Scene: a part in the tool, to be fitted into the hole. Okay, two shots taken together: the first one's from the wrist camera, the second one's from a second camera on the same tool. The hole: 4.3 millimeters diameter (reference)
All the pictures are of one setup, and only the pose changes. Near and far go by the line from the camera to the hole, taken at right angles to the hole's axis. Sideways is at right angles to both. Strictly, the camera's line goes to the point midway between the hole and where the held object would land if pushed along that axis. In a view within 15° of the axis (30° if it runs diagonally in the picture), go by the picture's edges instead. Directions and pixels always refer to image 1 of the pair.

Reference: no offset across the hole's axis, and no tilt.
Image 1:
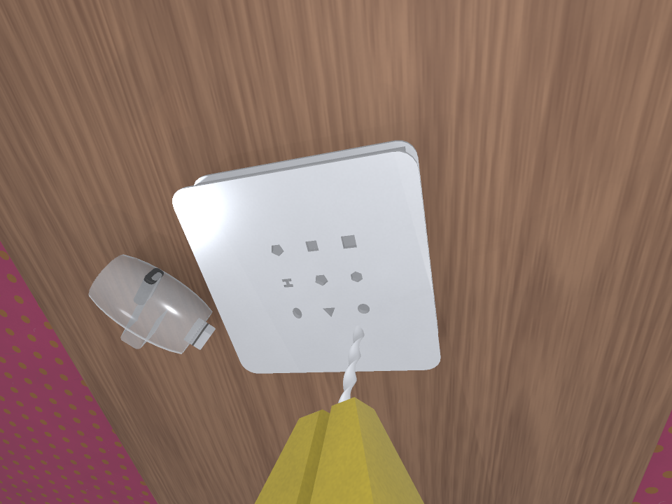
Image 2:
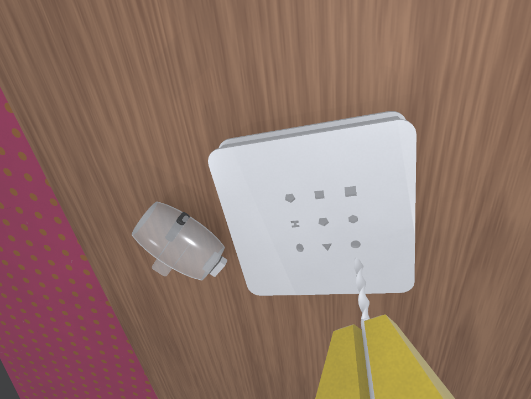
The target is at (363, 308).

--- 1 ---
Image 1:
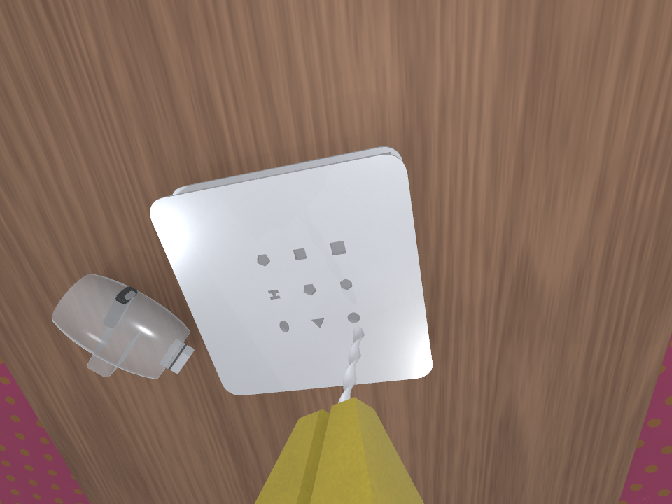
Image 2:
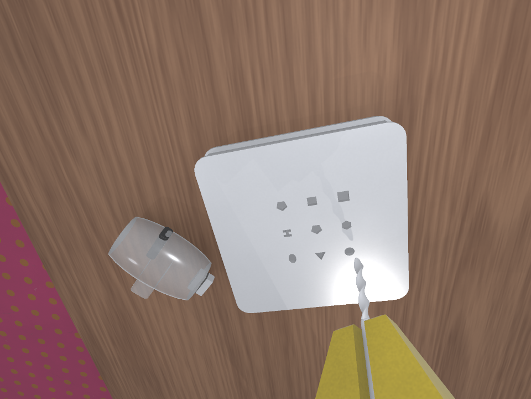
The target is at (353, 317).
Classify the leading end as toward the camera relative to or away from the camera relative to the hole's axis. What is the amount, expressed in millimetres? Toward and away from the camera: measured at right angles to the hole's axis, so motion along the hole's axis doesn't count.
toward, 0.4 mm

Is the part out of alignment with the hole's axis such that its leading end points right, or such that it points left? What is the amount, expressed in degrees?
right, 6°

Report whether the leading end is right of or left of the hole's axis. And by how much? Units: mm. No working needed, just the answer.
right, 2.2 mm

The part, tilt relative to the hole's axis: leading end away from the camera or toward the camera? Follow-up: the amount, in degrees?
toward, 4°

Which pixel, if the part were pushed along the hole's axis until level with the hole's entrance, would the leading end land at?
(360, 317)

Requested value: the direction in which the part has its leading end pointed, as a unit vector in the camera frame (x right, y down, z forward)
[0.18, -0.47, 0.86]

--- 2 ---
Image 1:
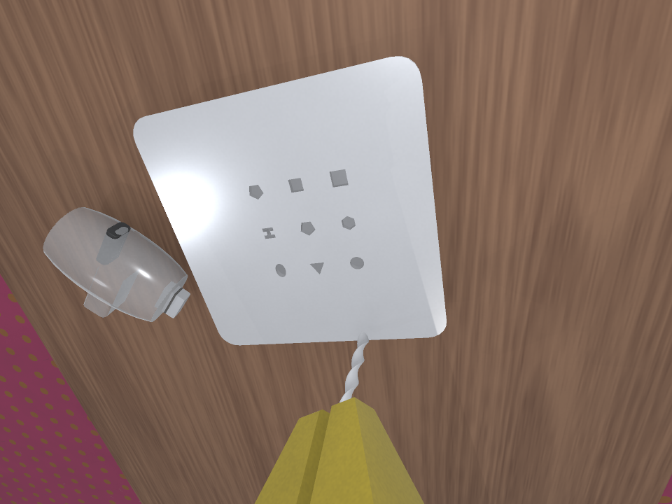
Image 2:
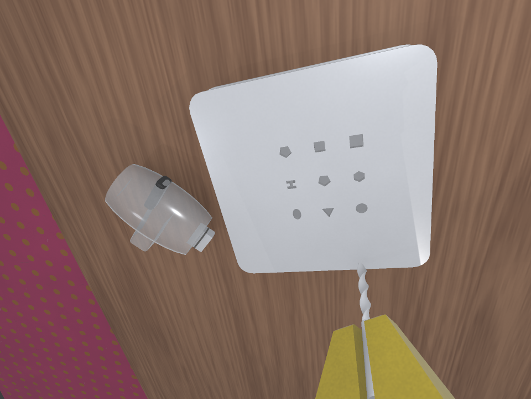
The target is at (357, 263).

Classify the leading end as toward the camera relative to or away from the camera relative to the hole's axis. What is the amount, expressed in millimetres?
away, 24.9 mm

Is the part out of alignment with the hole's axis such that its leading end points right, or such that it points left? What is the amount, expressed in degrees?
right, 3°

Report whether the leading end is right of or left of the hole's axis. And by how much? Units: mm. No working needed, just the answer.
right, 7.3 mm

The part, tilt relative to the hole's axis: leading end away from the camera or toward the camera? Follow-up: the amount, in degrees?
away, 3°

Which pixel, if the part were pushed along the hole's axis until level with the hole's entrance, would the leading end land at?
(365, 330)

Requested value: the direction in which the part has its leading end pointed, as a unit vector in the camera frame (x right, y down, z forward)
[0.23, -0.41, 0.88]

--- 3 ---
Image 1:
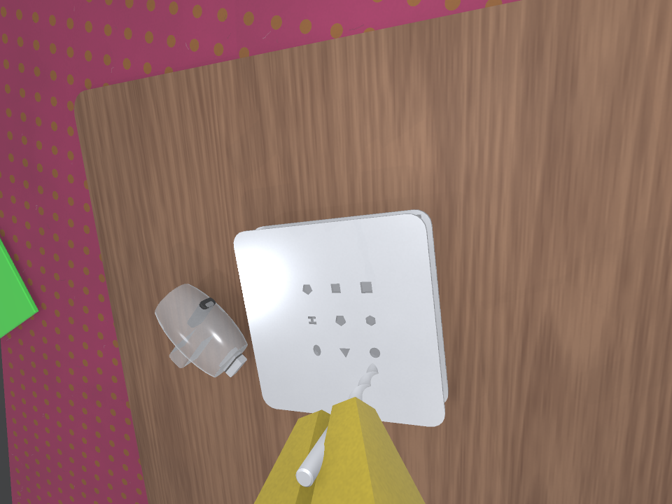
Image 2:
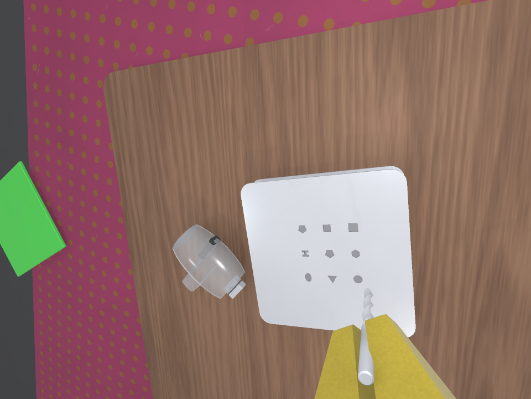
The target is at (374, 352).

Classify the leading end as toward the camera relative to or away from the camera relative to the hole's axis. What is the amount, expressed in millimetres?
toward, 7.5 mm

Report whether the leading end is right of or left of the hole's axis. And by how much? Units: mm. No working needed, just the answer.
right, 2.6 mm

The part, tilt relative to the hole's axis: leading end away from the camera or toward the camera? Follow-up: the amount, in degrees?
away, 7°

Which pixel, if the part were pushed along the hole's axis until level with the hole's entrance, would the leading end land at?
(389, 341)

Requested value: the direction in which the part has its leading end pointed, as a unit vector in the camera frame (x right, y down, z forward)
[0.35, -0.09, 0.93]
